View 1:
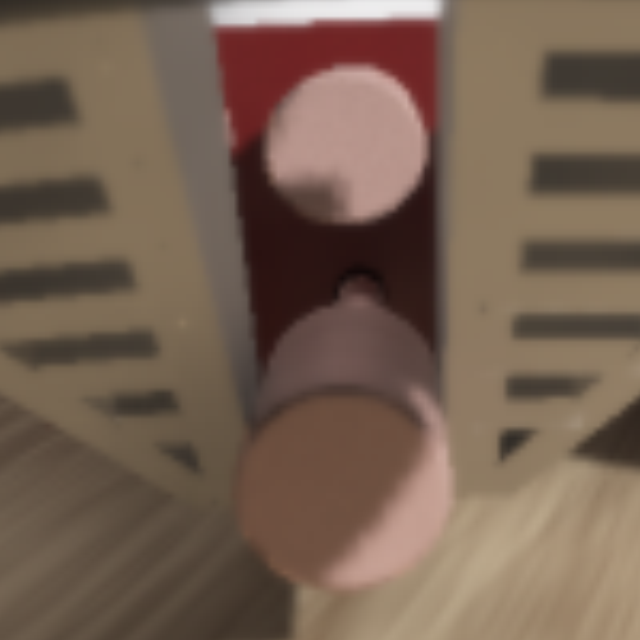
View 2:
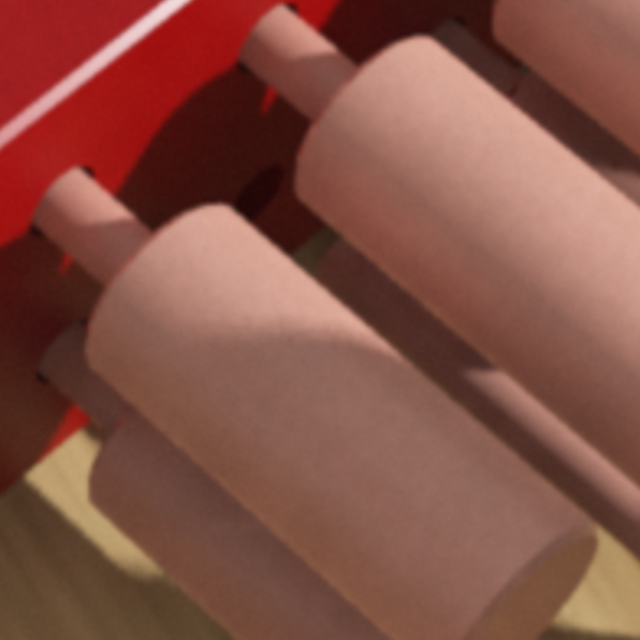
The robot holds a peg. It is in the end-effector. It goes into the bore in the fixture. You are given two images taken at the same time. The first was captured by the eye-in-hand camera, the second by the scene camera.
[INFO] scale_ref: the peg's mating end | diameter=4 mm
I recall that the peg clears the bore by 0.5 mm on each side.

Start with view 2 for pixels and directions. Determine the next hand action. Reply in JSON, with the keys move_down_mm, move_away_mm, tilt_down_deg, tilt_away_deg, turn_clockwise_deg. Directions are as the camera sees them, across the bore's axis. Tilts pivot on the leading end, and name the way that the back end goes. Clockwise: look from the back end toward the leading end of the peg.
{"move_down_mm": 0.3, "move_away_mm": 0.3, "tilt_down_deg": 0, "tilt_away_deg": 0, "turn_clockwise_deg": 0}
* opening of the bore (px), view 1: (360, 291)
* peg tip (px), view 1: (360, 297)
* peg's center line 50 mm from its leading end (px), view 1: (348, 418)
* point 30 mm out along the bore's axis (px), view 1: (353, 348)
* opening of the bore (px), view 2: (256, 196)
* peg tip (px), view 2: (336, 257)
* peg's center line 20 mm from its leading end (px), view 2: (576, 462)
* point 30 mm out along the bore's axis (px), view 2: (613, 502)
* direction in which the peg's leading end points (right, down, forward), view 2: [-0.69, -0.64, 0.33]
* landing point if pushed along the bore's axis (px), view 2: (258, 190)
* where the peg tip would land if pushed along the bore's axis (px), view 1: (361, 286)
